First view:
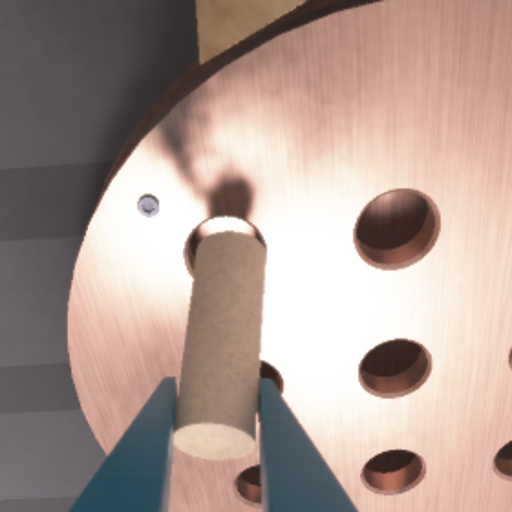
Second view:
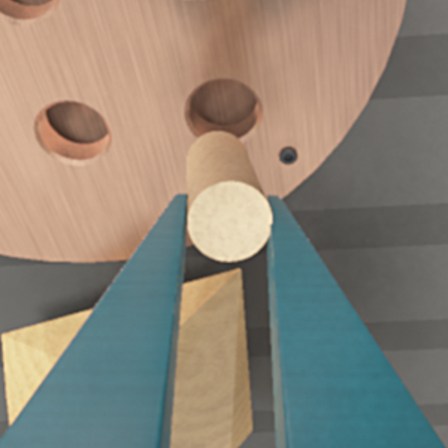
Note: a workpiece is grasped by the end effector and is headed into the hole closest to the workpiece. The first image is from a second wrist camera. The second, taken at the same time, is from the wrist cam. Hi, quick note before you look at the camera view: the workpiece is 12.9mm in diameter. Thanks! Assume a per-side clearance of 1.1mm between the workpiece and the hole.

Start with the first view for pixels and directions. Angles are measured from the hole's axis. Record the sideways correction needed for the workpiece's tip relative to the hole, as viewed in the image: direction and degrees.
Left, 5°
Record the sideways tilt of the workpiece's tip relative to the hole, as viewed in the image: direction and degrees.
Right, 5°
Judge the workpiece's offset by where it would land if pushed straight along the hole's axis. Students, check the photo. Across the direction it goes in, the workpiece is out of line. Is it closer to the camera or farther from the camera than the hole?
Closer
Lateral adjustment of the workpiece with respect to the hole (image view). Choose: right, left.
Left
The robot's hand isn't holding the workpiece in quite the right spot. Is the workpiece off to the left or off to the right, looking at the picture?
It's off to the right.
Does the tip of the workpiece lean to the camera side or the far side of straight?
It leans to the camera side, by 21°.
